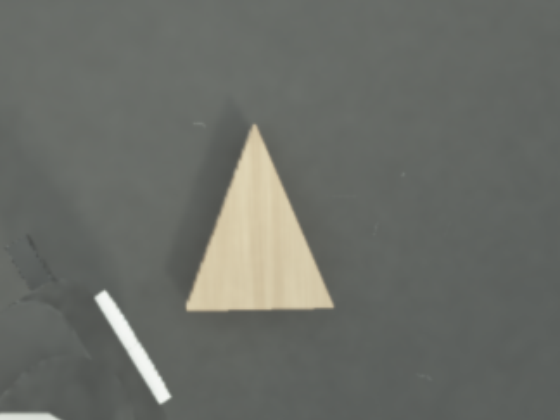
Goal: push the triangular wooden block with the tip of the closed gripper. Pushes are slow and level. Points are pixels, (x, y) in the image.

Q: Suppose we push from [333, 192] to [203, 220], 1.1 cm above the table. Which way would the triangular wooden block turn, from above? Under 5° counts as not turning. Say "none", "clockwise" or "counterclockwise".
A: counterclockwise
